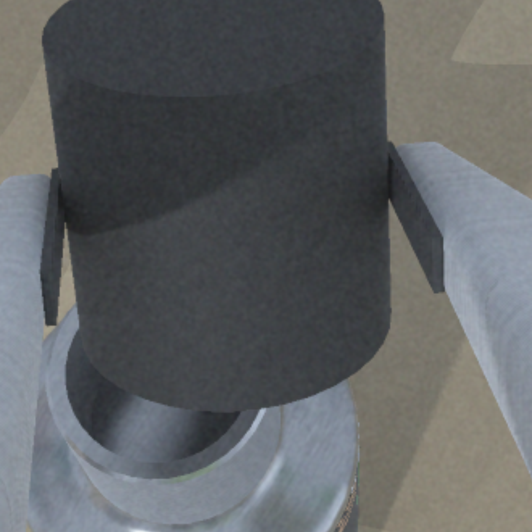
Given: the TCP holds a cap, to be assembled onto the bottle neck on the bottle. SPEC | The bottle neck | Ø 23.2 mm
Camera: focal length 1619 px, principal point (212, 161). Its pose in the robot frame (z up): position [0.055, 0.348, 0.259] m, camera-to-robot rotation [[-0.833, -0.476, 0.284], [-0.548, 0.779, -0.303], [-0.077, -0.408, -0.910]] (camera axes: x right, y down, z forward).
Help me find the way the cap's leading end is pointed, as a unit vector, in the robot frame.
[-0.34, 0.50, -0.79]
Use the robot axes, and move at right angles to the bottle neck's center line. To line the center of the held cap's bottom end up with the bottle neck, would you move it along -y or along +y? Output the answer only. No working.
+y
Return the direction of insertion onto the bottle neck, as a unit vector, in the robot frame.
[0.00, 0.00, -1.00]
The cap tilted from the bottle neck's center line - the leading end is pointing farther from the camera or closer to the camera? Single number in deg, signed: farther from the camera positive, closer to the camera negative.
-37
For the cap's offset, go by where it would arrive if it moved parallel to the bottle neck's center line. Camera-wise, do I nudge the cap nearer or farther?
farther
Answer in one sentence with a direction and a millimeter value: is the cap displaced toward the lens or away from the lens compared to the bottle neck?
It is displaced 3.0 mm toward the lens.
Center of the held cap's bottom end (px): (235, 319)
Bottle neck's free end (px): (158, 369)
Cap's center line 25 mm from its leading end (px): (216, 68)
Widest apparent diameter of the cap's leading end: 309 px
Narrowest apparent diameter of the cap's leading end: 173 px
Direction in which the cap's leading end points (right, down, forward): [0.07, 0.88, 0.47]
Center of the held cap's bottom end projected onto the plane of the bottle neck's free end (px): (246, 374)
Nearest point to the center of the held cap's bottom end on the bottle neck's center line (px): (137, 314)
